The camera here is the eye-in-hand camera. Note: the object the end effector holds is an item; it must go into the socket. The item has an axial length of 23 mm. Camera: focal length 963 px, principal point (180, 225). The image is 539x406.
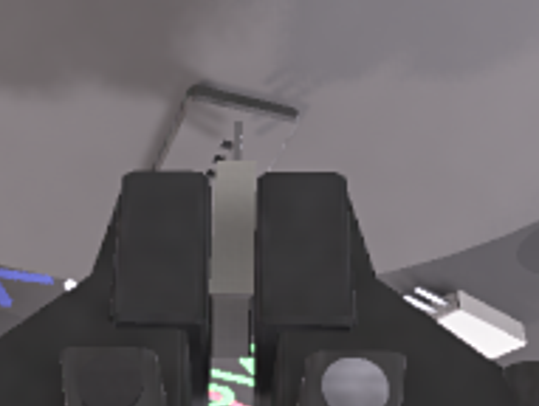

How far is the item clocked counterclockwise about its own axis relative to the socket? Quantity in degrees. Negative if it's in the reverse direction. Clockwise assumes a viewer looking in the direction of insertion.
+19

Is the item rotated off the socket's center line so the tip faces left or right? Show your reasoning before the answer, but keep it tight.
Tip at (238, 143)
20 mm back along its center line: (231, 299)
If it were straight, that would be at (238, 319)
The difference has a component of 6.9 px left
At about 11.65 px/mm, that's 6.9 / 11.65 = 0.6 mm
Its back end leans asin(0.6 / 20) = 2° that way, so its tip points right
Answer: right

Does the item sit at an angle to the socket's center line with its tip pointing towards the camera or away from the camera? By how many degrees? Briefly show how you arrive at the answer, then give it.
If it were straight, the item would be seen about 50° from end-on
It's seen about 41° from end-on
Its back end leans 50 - 41 = 9° towards the camera, so its tip points away from the camera
Answer: away, 9°

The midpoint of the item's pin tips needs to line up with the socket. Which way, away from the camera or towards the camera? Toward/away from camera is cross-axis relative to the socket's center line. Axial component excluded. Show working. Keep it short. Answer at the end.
Tip at (238, 143), socket at (219, 159)
Gap along the axis ≈ 2.1 mm
Pushed straight in, it lands at (238, 127)
Its miss has a component of 32.3 px towards the camera
Scale that way ≈ 6.28 px/mm
Offset = 32.3 / 6.28 = 5.1 mm
Answer: away
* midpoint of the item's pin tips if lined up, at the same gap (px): (219, 175)
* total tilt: 9°
